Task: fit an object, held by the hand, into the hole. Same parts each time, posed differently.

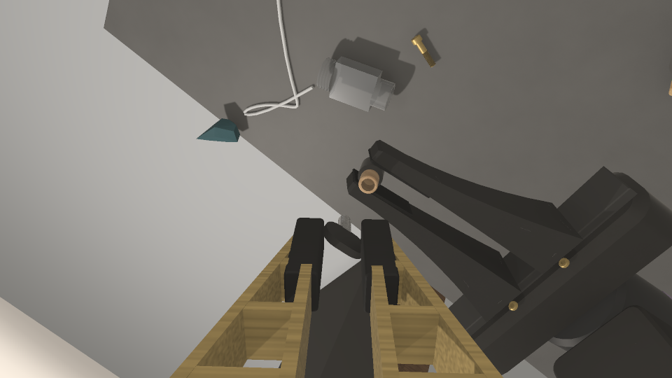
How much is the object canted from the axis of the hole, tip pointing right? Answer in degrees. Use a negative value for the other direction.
-8
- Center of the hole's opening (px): [368, 184]
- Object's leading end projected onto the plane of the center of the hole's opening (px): [352, 198]
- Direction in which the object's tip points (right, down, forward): [0.02, -0.38, 0.93]

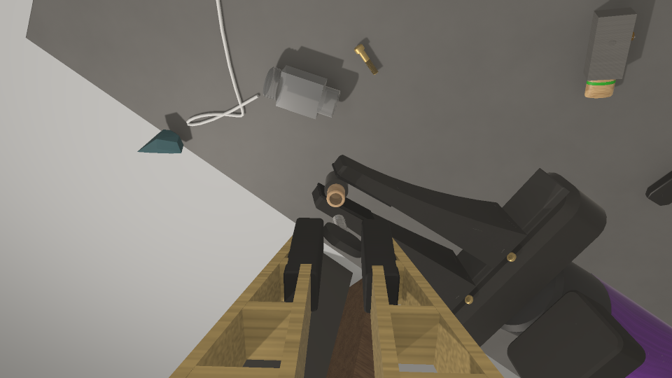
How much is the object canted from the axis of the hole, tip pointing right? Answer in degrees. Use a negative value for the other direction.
-8
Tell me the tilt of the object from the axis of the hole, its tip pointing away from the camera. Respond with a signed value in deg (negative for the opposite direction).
0
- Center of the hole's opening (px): [335, 199]
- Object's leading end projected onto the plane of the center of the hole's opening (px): [339, 193]
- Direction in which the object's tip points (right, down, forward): [-0.12, -0.38, 0.92]

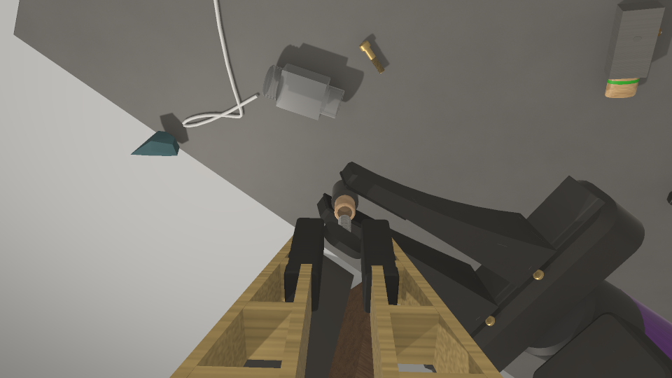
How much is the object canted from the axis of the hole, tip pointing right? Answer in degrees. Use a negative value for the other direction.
0
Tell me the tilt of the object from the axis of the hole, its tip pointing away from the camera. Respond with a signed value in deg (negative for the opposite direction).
0
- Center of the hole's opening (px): [344, 212]
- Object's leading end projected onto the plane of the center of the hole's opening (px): [344, 217]
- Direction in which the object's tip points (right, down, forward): [0.02, -0.38, 0.93]

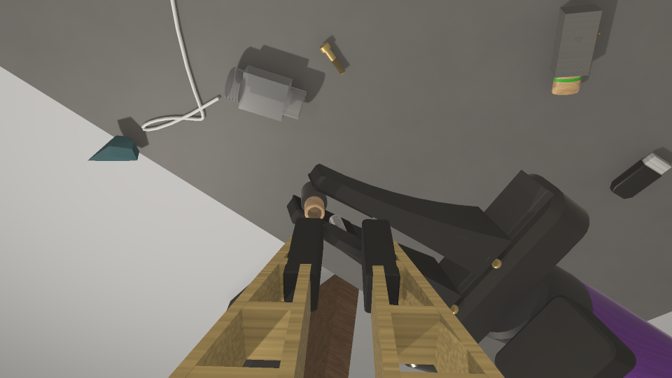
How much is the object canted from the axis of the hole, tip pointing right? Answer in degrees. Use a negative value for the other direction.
-7
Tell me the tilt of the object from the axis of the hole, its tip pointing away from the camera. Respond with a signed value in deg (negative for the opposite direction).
-1
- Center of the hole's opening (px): [314, 213]
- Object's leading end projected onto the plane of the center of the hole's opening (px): [333, 209]
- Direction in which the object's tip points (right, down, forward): [-0.19, -0.38, 0.90]
